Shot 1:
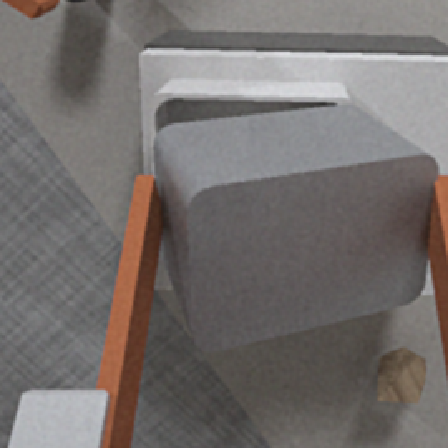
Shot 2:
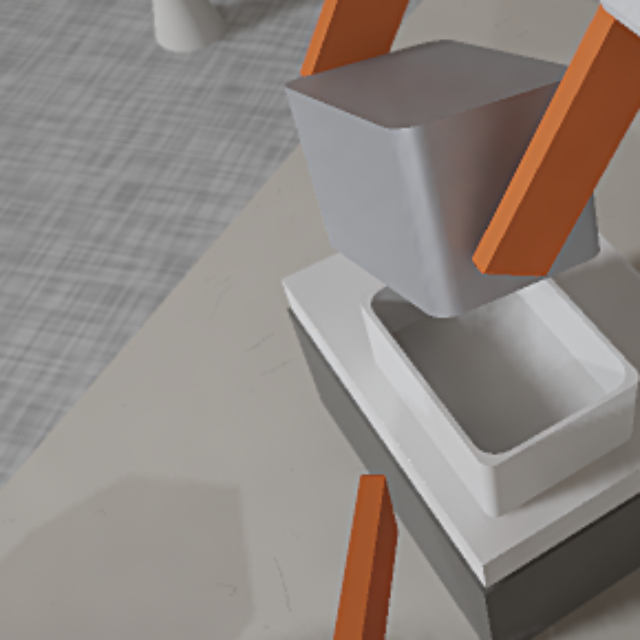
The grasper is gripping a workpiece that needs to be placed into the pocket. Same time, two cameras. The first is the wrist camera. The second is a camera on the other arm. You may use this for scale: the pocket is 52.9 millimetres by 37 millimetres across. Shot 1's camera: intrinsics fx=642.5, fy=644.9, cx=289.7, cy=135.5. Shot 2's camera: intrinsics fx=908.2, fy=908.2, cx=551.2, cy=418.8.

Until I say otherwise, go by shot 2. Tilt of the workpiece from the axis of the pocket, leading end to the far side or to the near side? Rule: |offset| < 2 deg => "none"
near side

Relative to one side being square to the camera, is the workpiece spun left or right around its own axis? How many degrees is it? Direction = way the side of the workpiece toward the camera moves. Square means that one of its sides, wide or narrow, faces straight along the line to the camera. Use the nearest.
25 deg right

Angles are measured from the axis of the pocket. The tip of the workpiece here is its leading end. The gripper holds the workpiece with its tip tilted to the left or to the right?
The tip is tilted to the right.

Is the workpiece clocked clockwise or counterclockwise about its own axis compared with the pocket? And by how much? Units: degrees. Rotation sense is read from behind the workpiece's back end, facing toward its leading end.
1 deg counterclockwise

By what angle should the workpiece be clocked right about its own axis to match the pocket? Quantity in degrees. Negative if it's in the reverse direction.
-1

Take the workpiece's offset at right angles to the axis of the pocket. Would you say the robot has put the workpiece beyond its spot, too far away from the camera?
Yes

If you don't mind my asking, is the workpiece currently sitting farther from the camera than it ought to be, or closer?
farther
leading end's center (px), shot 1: (264, 184)
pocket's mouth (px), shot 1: (251, 165)
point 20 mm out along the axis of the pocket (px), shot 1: (246, 190)
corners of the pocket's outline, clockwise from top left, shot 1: (154, 98), (349, 102), (342, 228), (158, 224)
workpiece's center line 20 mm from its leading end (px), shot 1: (296, 223)
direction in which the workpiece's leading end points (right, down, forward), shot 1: [-0.37, -0.35, 0.86]
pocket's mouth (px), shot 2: (494, 336)
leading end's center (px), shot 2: (457, 246)
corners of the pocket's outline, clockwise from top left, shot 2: (362, 297), (500, 230), (635, 377), (487, 463)
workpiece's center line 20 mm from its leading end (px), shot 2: (437, 145)
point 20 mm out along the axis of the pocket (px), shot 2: (489, 273)
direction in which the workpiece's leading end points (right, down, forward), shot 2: [0.13, 0.82, 0.56]
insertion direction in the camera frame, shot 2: [0.00, 0.56, 0.83]
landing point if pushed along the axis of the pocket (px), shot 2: (468, 330)
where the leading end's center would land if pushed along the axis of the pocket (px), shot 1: (268, 152)
